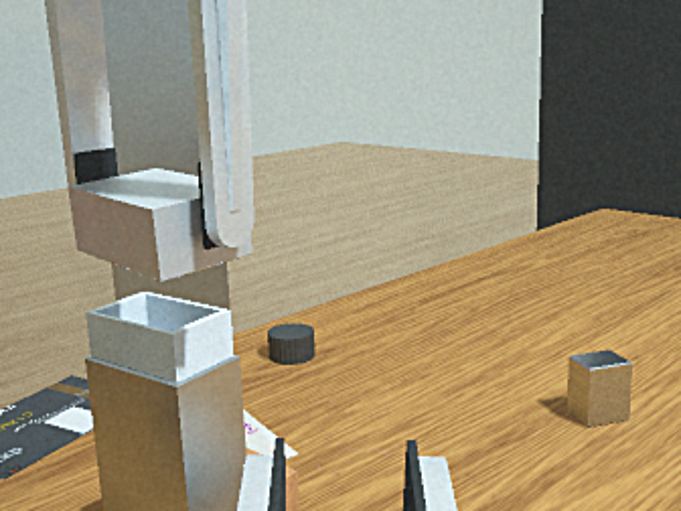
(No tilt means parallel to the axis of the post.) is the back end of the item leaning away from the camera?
no
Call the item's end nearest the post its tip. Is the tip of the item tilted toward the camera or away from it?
away
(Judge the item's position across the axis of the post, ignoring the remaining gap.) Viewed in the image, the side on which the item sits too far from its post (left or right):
Right
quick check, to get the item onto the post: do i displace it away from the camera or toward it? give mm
away from the camera, 23.0 mm
